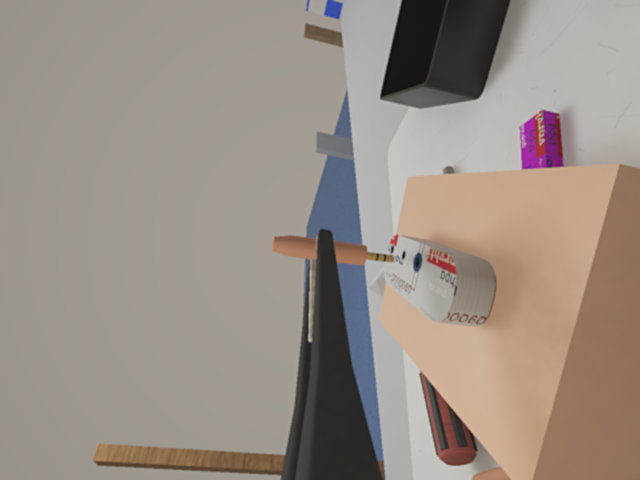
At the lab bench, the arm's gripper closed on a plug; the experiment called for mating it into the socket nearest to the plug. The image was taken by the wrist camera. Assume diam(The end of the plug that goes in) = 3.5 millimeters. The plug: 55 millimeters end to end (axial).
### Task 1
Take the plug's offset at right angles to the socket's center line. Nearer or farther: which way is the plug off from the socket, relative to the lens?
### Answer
Nearer

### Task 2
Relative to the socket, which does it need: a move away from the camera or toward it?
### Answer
away

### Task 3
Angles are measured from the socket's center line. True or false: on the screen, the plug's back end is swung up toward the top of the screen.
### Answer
False

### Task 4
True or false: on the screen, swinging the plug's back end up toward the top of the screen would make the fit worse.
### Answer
False

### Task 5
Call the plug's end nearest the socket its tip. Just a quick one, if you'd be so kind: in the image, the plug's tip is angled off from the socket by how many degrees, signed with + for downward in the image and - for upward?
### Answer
-2°

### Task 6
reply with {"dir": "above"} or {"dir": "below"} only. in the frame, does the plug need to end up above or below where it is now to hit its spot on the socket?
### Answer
{"dir": "above"}
